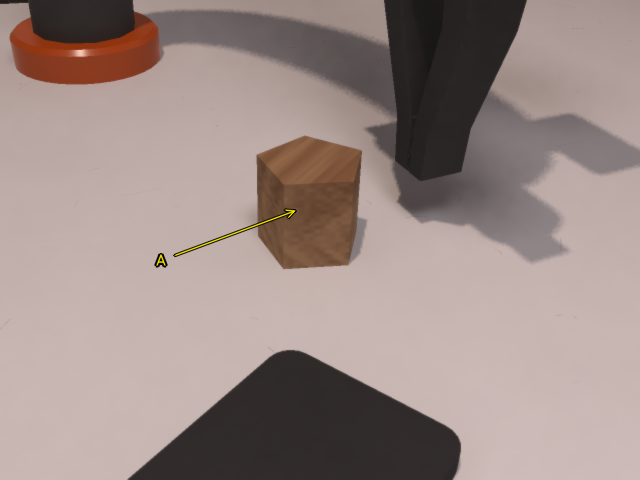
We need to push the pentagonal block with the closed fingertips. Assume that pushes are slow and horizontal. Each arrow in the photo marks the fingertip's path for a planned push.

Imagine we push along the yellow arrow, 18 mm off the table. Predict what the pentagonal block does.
It slides along with almost no turn.
